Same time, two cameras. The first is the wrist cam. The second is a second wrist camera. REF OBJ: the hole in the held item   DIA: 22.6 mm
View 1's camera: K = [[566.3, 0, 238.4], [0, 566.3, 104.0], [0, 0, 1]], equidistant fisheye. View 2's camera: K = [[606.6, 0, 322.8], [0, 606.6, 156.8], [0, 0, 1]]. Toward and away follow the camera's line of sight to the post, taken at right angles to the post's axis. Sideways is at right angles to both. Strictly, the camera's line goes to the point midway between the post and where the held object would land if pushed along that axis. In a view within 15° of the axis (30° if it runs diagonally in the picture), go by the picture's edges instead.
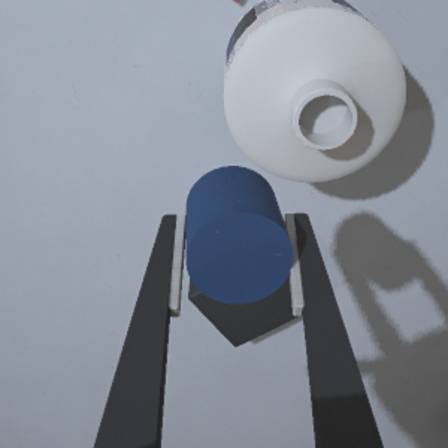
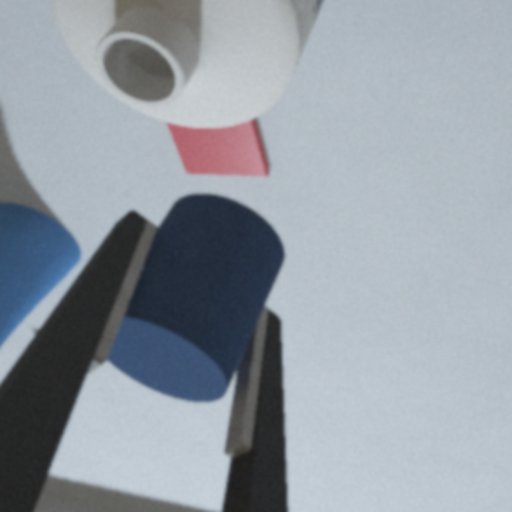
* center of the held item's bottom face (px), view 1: (231, 207)
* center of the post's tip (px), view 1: (325, 120)
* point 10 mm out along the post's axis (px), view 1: (330, 132)
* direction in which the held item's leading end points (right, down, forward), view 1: [-0.08, -0.27, 0.96]
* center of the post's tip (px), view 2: (139, 71)
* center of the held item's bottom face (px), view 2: (226, 237)
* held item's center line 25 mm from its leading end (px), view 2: (167, 345)
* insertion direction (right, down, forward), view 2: [0.19, -0.67, 0.72]
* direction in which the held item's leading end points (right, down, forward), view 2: [0.29, -0.65, 0.70]
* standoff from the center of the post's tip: 33 mm
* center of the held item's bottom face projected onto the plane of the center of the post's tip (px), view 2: (269, 132)
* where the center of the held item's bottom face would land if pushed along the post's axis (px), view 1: (231, 157)

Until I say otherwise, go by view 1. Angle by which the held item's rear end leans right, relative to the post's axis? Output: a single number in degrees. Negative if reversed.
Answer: 5

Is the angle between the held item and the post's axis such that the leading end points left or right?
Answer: left

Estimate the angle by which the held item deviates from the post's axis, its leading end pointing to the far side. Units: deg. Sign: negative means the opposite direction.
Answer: 3

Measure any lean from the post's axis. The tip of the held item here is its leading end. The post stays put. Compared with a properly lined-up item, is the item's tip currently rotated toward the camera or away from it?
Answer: The tip is rotated 3° away from the camera.

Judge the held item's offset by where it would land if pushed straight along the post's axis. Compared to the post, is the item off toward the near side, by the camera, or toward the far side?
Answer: Toward the far side, 6 mm.

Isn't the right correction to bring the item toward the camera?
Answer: Yes

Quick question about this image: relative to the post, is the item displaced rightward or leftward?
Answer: It's displaced leftward.

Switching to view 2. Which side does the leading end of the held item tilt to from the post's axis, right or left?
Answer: right

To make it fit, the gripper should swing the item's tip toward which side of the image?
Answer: Left

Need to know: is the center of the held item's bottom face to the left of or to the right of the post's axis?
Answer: right

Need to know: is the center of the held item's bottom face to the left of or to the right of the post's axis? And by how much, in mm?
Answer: right, 33 mm
